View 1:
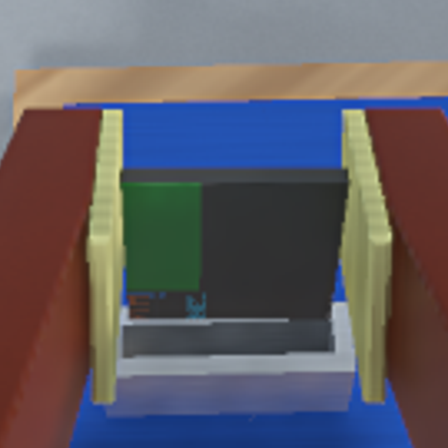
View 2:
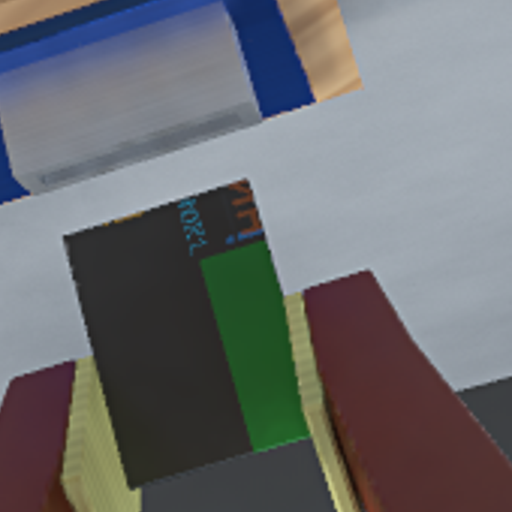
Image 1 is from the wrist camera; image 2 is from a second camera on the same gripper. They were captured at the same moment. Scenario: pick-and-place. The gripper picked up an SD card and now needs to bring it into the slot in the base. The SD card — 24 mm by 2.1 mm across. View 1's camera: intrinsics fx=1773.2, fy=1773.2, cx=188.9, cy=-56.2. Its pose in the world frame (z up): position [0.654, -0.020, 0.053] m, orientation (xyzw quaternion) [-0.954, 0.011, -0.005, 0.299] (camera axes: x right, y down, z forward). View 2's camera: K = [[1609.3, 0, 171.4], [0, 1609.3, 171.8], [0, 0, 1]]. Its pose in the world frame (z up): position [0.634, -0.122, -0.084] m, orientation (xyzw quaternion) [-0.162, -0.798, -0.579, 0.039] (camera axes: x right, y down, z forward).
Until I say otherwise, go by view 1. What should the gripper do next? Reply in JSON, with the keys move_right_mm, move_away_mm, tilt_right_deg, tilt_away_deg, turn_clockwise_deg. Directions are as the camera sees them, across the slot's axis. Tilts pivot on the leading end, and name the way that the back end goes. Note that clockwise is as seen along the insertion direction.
{"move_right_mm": 0.0, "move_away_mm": 0.0, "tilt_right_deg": 0, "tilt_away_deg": -3, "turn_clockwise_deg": -1}
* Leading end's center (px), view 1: [229, 312]
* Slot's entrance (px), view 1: [227, 338]
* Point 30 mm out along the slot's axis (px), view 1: [233, 232]
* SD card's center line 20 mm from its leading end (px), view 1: [232, 230]
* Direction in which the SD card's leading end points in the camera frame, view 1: [0.00, 0.62, 0.79]
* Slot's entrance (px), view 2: [139, 149]
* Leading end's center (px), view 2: [155, 208]
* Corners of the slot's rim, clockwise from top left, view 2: [36, 177], [236, 112], [242, 122], [46, 186]
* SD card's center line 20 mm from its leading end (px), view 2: [199, 364]
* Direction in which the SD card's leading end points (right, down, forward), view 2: [-0.26, -0.93, 0.27]
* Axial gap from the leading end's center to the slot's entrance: 8.0 mm
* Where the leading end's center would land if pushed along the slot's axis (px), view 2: [139, 149]
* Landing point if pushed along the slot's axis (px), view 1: [227, 338]
